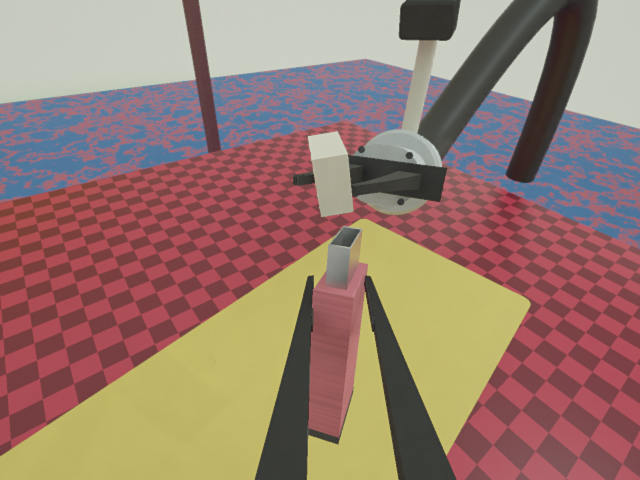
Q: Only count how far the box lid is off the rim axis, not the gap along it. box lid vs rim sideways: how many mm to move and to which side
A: 7 mm, right

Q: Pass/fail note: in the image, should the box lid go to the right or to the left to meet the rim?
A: To the right

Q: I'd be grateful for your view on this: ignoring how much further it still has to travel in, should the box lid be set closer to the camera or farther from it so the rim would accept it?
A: closer

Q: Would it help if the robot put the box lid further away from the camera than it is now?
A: No

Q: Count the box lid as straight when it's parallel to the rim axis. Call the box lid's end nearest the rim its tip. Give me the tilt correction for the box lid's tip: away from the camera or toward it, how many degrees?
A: Toward the camera, 13°

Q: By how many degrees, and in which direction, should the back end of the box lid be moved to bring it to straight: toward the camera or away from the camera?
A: 13°, away from the camera

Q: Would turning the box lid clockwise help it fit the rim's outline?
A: Yes.

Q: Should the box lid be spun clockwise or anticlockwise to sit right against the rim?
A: clockwise

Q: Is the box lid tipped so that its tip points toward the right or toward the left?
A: Its tip points toward the right.

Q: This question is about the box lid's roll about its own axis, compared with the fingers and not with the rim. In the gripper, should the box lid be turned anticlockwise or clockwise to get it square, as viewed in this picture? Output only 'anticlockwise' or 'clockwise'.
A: clockwise

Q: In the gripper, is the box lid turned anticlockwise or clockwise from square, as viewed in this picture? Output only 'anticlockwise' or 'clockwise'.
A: anticlockwise

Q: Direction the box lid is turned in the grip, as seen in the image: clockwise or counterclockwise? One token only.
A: counterclockwise
